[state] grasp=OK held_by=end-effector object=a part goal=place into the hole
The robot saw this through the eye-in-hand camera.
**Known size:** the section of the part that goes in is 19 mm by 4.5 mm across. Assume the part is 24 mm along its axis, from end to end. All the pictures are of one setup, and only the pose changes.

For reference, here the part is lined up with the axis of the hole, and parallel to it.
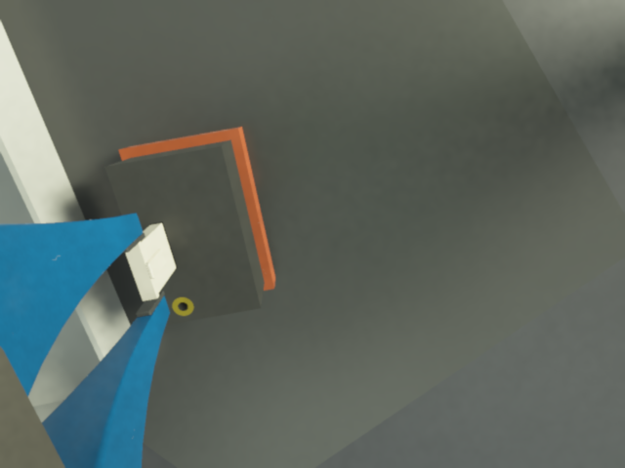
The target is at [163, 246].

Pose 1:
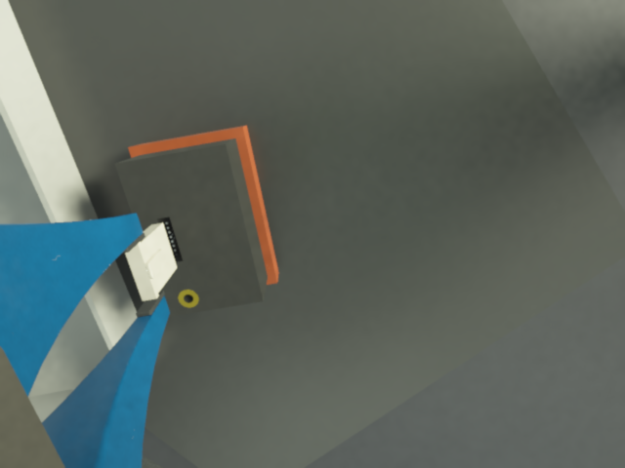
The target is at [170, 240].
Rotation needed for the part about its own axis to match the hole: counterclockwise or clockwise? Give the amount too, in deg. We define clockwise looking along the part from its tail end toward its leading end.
0 deg
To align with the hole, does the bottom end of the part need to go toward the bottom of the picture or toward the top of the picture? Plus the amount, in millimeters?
0.0 mm
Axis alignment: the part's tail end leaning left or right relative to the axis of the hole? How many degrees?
0 deg
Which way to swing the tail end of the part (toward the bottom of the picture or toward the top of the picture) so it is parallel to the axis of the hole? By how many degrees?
0 deg
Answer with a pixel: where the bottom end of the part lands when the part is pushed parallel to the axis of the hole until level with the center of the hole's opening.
[170, 240]
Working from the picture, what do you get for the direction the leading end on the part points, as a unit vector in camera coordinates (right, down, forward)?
[-0.03, -0.33, 0.94]
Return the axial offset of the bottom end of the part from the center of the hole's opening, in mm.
6.6

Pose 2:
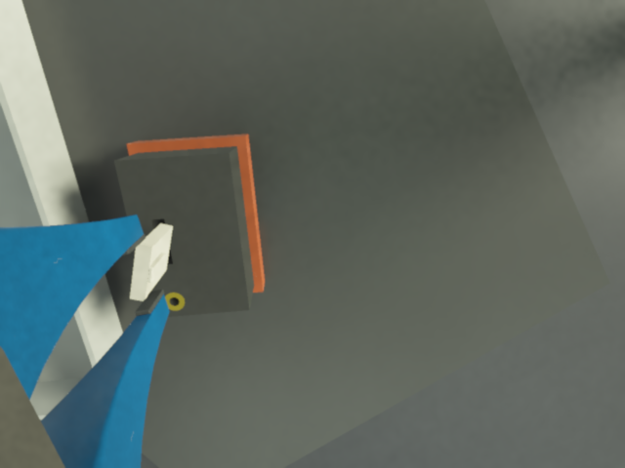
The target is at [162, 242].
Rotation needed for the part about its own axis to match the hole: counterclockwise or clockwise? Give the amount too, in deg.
18 deg counterclockwise
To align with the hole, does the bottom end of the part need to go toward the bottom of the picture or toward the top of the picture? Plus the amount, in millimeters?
0.0 mm
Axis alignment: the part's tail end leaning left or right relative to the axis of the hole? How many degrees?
0 deg
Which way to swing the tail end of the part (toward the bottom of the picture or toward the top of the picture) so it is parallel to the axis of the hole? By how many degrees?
0 deg
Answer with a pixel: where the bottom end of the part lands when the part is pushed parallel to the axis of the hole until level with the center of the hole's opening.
[168, 242]
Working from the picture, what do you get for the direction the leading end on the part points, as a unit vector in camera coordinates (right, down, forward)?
[-0.05, -0.33, 0.94]
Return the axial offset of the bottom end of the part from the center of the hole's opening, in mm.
5.6

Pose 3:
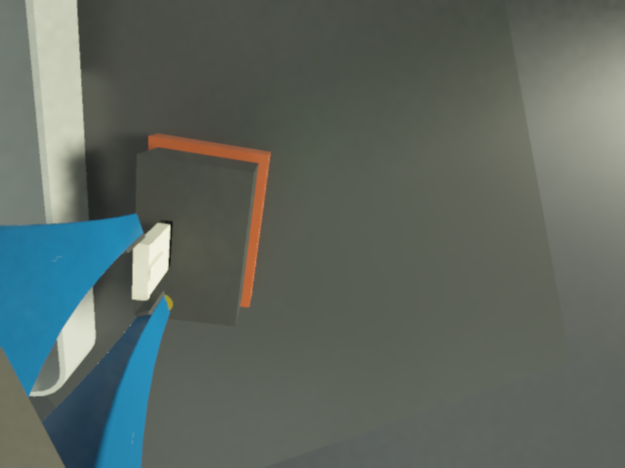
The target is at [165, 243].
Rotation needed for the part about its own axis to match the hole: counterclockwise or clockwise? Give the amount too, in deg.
0 deg
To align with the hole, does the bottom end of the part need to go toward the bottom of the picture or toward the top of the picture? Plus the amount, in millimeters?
0.2 mm up
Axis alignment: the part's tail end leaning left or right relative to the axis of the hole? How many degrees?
0 deg
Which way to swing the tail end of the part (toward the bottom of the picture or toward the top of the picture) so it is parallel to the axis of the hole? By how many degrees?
0 deg
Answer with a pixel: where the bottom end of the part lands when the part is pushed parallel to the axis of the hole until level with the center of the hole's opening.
[165, 243]
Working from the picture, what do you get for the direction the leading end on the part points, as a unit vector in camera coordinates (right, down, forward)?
[-0.07, -0.33, 0.94]
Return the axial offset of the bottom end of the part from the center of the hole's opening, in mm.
2.9

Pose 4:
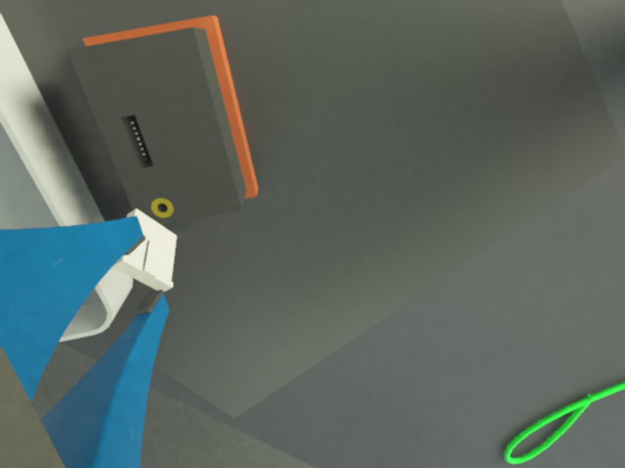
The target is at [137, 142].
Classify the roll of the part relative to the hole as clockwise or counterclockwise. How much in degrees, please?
24 deg counterclockwise
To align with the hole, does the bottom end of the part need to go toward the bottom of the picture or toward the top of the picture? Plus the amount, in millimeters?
27.8 mm up
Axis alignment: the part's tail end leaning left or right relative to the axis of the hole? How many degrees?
4 deg right
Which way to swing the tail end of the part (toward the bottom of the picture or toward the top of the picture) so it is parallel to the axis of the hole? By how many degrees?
21 deg up
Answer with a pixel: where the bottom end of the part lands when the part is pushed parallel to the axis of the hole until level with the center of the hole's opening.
[163, 209]
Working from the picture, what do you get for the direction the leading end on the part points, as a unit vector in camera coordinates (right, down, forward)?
[-0.14, -0.74, 0.65]
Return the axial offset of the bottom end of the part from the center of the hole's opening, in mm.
14.2

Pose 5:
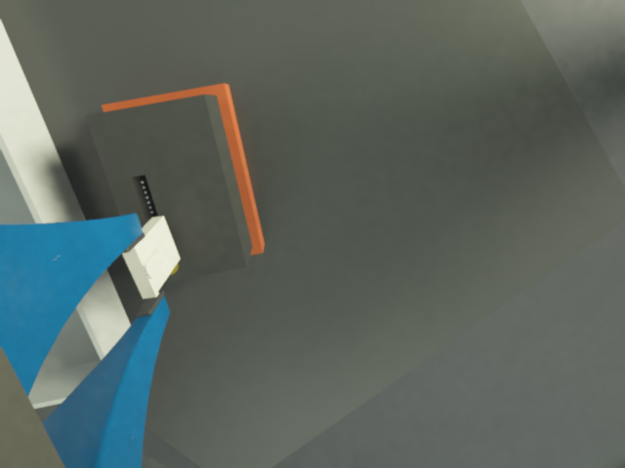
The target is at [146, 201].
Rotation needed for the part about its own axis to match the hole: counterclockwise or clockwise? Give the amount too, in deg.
0 deg
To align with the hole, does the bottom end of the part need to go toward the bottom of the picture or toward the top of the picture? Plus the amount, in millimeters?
14.2 mm up
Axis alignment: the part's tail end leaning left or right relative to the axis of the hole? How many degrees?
6 deg left
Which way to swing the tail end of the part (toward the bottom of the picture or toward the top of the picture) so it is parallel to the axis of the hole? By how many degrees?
9 deg up
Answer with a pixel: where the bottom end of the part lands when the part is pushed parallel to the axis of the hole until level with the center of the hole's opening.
[169, 235]
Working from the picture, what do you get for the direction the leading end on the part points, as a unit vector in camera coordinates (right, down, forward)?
[0.05, -0.47, 0.88]
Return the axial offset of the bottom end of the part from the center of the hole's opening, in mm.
3.1

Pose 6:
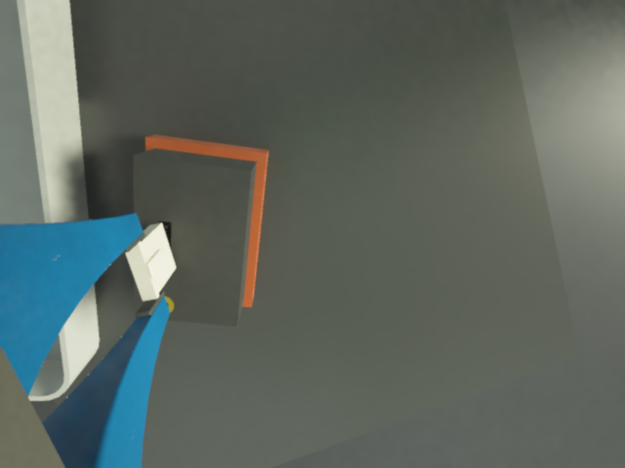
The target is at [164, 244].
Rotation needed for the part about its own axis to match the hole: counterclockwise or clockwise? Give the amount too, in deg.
18 deg clockwise
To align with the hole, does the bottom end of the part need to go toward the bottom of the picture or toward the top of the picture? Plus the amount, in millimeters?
0.0 mm
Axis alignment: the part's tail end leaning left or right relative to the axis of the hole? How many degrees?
0 deg
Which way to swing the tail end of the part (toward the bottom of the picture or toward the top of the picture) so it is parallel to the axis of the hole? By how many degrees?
0 deg
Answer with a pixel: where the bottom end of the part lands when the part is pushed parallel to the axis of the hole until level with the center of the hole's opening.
[165, 244]
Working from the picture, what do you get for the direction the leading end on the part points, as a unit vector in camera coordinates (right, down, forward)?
[-0.06, -0.33, 0.94]
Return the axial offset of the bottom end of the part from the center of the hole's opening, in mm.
1.8

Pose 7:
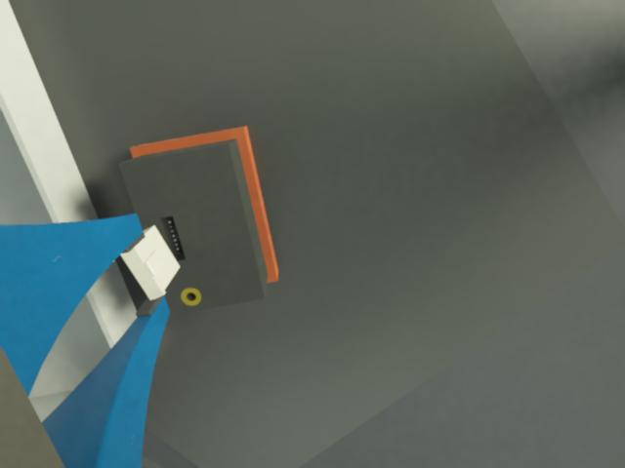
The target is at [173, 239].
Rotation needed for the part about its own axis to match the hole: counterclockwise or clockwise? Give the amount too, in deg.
14 deg clockwise
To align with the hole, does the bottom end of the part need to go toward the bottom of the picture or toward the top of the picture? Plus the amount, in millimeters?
0.7 mm up
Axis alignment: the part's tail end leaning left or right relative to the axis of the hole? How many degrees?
2 deg right
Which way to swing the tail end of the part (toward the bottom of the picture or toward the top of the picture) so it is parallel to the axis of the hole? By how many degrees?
2 deg down
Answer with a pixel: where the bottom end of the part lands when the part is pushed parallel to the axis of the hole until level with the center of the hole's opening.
[169, 240]
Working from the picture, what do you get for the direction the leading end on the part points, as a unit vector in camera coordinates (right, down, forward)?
[-0.08, -0.29, 0.95]
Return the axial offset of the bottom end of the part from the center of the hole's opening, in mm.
8.8
